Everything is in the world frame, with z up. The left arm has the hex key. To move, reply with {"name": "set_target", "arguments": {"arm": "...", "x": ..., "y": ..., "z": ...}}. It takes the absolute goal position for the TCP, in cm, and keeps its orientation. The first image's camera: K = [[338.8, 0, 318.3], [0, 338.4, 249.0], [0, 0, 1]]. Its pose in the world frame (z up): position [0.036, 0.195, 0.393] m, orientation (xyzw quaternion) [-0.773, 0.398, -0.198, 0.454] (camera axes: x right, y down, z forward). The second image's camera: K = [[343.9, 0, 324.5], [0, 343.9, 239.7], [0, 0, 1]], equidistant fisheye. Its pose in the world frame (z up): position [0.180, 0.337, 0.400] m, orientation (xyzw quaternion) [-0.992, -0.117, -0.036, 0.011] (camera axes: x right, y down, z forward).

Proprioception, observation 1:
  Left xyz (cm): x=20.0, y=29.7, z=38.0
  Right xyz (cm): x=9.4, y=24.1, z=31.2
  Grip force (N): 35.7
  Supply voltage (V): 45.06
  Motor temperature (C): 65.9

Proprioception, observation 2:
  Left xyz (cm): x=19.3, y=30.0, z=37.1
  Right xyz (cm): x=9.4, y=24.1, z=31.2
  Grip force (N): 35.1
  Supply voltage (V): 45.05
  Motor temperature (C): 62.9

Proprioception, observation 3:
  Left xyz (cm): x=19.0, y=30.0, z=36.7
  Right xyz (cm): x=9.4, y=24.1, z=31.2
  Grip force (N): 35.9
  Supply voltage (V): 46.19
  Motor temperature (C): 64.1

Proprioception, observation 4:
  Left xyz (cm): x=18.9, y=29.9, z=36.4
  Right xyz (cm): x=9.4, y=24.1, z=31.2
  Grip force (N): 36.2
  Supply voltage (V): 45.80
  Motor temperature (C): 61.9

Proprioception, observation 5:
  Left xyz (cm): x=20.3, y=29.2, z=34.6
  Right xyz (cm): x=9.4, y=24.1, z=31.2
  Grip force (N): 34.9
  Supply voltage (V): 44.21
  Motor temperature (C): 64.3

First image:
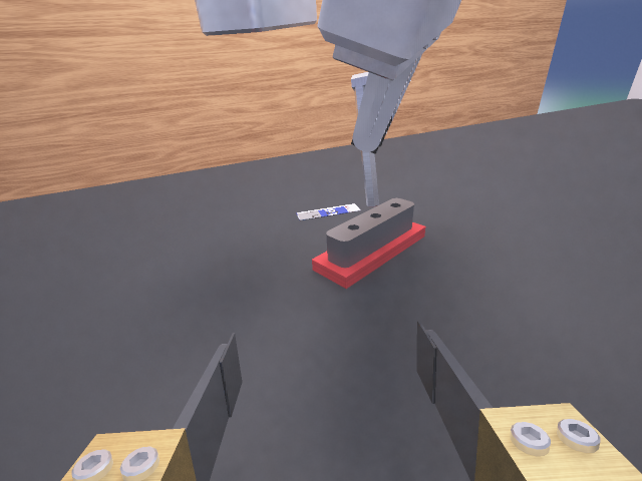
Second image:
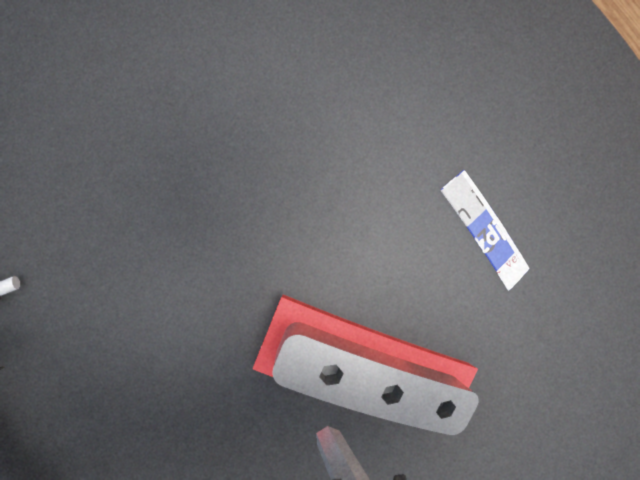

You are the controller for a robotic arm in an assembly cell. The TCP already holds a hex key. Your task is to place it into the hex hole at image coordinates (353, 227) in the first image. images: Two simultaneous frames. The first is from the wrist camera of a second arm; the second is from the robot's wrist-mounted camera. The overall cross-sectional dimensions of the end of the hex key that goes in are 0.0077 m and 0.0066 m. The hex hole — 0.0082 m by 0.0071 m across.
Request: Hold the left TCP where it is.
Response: {"name": "set_target", "arguments": {"arm": "left", "x": 20.3, "y": 29.2, "z": 34.6}}
